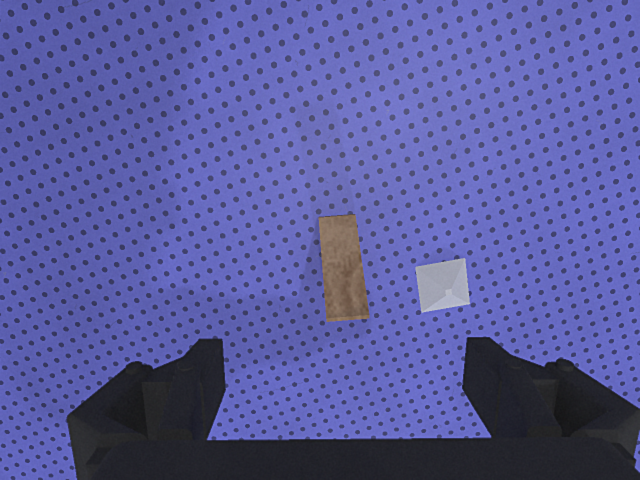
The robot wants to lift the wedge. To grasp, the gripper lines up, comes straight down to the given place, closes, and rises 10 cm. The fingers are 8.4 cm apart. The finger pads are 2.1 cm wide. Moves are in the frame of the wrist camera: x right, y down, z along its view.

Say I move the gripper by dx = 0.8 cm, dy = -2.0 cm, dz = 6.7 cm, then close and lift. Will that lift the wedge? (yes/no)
yes

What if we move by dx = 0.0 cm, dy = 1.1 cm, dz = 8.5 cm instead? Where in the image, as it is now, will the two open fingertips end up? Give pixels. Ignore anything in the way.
[260, 337] and [410, 336]

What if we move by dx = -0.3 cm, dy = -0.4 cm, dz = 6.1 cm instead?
[247, 318] and [415, 318]

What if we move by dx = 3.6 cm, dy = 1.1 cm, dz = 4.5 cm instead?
[325, 359] and [507, 358]

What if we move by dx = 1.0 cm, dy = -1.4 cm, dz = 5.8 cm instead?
[272, 300] and [442, 299]

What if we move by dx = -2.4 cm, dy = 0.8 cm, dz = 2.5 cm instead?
[180, 366] and [384, 364]

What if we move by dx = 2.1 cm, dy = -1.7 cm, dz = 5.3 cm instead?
[294, 295] and [469, 294]

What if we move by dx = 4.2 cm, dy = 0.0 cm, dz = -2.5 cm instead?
[348, 391] and [638, 389]
